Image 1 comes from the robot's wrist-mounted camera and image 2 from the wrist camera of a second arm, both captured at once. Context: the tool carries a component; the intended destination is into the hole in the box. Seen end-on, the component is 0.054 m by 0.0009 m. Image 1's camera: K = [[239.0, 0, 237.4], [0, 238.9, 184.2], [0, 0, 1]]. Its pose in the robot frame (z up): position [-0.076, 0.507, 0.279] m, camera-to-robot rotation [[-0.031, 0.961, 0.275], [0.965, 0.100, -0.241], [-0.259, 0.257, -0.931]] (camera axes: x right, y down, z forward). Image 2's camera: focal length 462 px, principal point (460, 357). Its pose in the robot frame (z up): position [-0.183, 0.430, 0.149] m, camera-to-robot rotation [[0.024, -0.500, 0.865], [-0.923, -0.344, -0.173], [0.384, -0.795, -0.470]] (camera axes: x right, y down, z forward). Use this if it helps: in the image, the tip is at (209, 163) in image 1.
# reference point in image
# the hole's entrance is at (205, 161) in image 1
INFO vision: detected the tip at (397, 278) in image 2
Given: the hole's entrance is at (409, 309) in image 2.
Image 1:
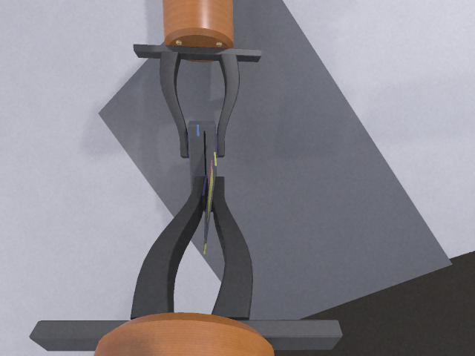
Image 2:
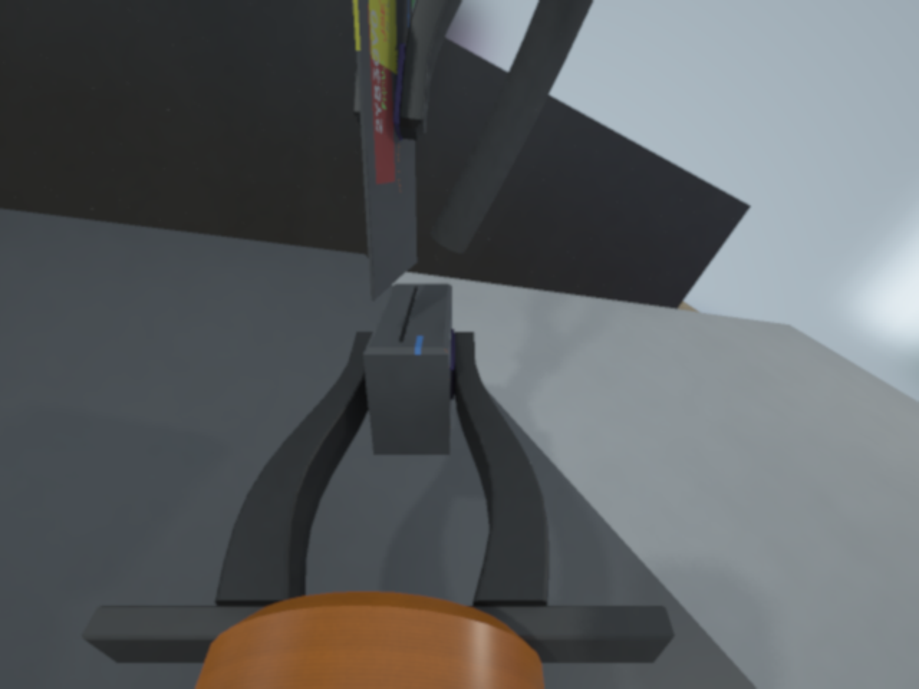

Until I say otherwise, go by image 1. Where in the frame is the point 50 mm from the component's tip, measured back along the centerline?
(209, 186)
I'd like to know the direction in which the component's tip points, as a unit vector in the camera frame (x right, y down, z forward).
[-0.11, -0.39, 0.91]
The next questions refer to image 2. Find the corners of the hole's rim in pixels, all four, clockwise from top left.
(414, 286), (418, 286), (403, 340), (398, 340)
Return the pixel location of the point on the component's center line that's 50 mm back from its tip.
(391, 110)
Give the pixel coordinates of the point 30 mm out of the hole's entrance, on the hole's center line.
(405, 221)
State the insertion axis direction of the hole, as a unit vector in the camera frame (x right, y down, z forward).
[0.00, 0.90, 0.44]
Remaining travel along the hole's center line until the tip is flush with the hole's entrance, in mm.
11 mm
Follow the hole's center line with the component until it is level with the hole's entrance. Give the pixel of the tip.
(399, 310)
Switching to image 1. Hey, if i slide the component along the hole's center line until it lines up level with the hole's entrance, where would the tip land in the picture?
(209, 160)
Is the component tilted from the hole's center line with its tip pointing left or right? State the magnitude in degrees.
Right, 1 degree
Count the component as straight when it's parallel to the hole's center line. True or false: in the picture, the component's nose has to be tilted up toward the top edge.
False
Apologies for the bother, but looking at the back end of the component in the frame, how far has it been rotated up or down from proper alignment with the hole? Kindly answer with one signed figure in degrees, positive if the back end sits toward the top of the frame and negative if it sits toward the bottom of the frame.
-3°
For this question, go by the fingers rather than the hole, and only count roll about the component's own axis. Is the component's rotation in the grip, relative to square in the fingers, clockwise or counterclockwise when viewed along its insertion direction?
Clockwise
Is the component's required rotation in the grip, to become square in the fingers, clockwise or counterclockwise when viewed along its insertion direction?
Counterclockwise
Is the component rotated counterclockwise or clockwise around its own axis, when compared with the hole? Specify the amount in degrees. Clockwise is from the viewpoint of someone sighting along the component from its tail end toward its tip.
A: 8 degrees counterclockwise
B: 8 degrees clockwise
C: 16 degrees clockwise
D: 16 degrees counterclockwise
B
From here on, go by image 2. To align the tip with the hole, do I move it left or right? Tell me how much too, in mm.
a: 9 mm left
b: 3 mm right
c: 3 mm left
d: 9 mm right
b
